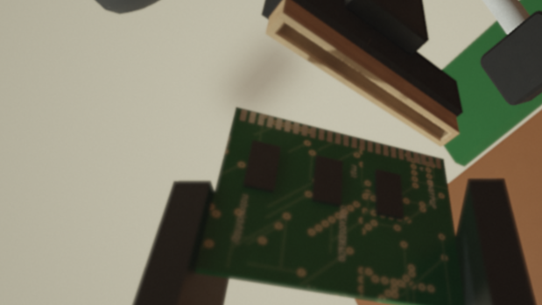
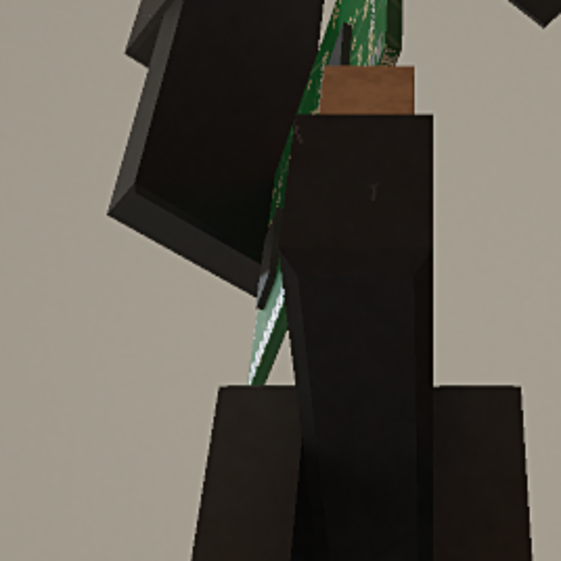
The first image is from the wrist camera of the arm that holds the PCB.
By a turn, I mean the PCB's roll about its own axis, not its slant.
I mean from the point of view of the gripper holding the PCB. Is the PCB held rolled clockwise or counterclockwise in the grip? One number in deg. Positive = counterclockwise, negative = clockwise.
-20

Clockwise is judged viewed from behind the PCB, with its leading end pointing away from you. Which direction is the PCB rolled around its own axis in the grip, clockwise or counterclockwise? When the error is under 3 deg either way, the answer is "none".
Clockwise
